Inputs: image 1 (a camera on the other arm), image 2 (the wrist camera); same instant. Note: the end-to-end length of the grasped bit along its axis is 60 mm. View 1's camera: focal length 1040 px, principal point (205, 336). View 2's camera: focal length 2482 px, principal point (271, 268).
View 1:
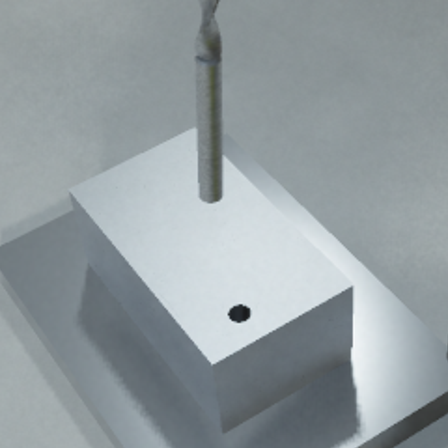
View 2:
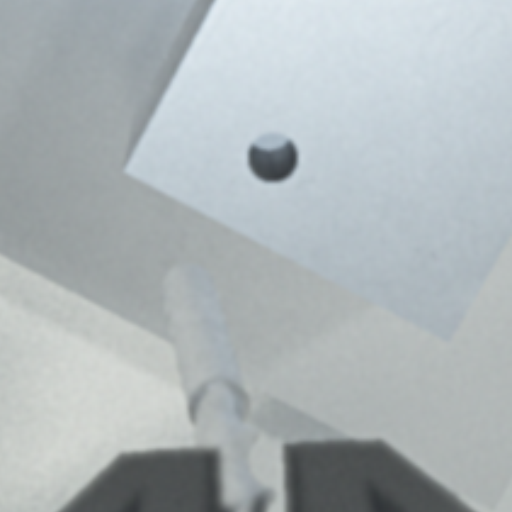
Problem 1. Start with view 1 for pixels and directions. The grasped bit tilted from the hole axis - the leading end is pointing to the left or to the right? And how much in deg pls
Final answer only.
5° left
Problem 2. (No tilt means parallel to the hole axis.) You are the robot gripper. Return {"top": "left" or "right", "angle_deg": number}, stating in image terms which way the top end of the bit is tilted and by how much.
{"top": "right", "angle_deg": 5}
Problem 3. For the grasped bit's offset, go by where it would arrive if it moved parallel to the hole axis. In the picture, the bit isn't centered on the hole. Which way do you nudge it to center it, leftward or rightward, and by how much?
Rightward, 3 mm
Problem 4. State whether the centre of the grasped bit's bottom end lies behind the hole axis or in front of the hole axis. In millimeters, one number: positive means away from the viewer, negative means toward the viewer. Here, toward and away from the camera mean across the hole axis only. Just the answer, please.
-7
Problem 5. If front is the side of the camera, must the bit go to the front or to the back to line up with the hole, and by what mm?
To the back, 7 mm.
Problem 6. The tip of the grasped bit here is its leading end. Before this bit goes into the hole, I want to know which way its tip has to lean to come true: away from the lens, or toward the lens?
Away from the lens
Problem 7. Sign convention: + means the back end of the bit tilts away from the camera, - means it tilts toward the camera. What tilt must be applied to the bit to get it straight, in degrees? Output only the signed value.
-3
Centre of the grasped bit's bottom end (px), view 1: (210, 196)
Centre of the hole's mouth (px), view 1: (239, 313)
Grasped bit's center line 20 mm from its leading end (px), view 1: (209, 97)
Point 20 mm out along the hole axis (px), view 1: (232, 245)
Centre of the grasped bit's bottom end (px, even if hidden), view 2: (187, 287)
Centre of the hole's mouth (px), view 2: (272, 157)
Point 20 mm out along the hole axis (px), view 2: (278, 207)
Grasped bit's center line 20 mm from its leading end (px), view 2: (210, 373)
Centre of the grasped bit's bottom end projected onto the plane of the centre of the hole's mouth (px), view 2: (191, 174)
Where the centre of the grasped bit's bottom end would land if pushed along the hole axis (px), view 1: (228, 342)
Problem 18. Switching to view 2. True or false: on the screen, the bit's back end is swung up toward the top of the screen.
False
